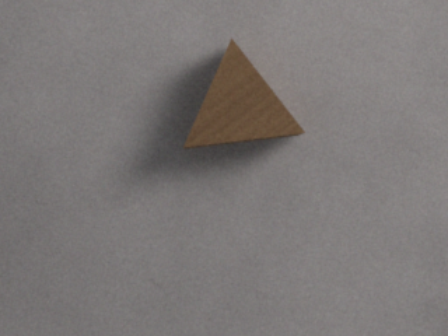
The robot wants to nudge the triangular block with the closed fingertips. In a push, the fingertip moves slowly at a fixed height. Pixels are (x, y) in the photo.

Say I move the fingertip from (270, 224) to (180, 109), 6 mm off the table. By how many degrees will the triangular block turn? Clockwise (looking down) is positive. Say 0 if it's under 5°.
43
